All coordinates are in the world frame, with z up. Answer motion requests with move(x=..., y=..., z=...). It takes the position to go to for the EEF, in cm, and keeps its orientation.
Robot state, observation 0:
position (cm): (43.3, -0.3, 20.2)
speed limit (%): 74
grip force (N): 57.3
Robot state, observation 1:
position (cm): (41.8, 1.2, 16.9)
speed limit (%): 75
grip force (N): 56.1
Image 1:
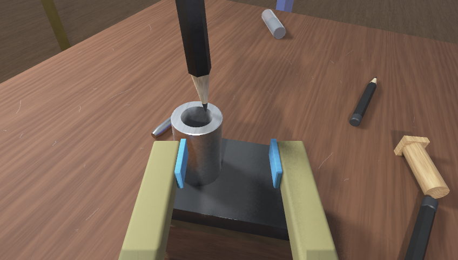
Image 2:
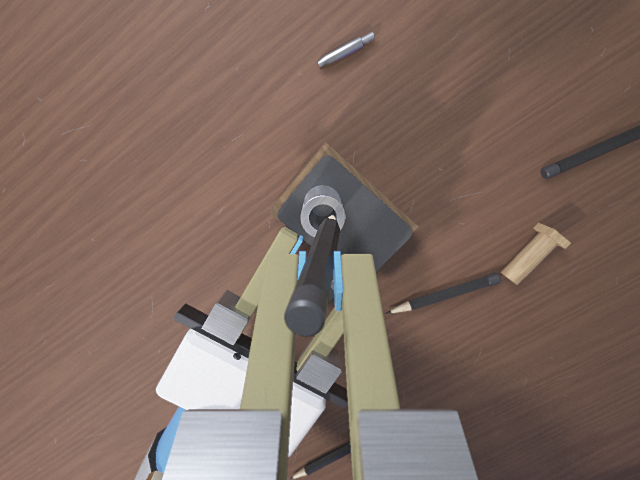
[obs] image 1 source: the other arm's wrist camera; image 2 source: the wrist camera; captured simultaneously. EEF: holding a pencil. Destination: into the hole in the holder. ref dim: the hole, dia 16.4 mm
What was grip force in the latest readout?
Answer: 56.1 N
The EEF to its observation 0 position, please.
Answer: move(x=43.3, y=-0.3, z=20.2)
